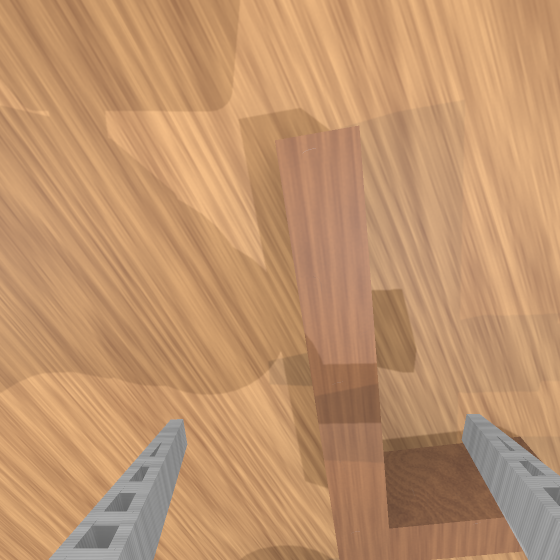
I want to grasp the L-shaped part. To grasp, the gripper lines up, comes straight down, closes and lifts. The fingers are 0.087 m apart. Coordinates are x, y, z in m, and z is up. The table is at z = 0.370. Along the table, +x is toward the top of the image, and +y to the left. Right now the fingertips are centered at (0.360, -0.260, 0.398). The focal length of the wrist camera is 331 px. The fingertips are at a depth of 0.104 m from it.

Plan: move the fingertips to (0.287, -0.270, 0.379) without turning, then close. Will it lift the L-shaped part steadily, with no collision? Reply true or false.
false
